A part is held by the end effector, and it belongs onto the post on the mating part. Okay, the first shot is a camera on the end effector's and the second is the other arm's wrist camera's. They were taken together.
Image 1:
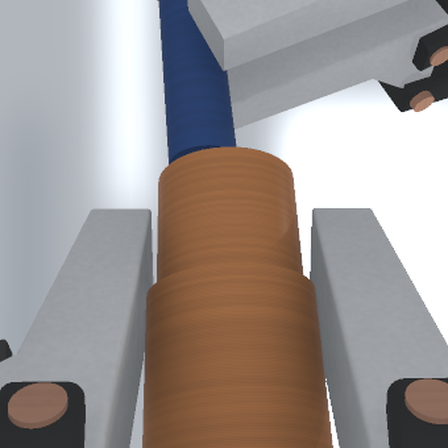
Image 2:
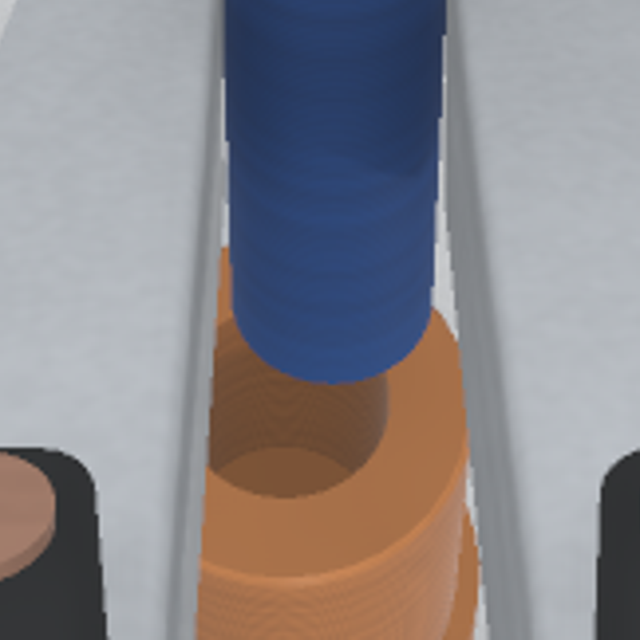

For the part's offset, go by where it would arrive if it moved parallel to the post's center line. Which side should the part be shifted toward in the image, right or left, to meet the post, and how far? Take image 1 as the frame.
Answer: Left, 3 mm
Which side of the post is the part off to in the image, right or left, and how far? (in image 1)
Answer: Right, 3 mm
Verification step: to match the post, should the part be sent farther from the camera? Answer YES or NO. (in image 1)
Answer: YES
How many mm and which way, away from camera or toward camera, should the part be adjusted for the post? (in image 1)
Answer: 2 mm away from the camera.
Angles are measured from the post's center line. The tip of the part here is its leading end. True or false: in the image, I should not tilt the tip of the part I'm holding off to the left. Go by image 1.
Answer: False
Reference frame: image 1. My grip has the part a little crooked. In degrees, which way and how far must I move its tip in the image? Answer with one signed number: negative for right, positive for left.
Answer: 3.4°
